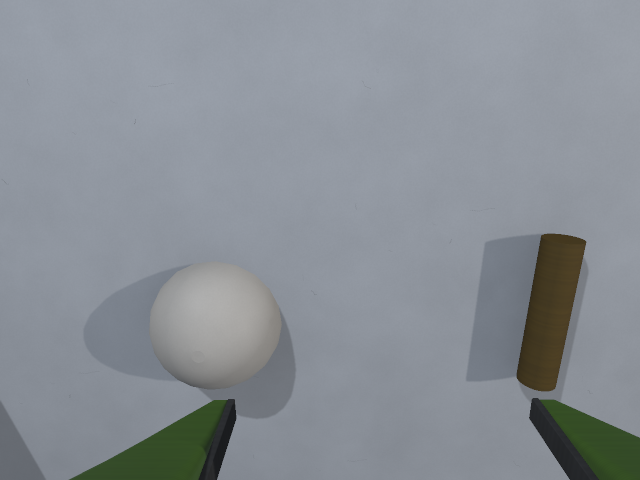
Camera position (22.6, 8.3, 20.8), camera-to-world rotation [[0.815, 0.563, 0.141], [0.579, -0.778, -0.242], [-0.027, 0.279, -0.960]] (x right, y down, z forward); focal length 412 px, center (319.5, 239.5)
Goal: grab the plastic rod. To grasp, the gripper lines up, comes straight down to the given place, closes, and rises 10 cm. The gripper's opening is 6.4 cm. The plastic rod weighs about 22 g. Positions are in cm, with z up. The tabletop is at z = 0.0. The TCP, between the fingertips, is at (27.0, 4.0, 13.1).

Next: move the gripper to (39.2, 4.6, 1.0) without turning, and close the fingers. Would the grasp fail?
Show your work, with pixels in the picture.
Open fingertips: (480, 363) and (600, 362)
Their height above the table: 1.0 cm
Way in: clear.
The fingers overlap it by 1.0 cm from their tips.
Width at the pads: 1.9 cm
Once gripped, the pads press on it about 5° from head-on.
Weight: about 22 g
Center of mass: (548, 313), 3.0 cm horizontally from the middle of where it's gripped
The pads can hold that.
Answer: No
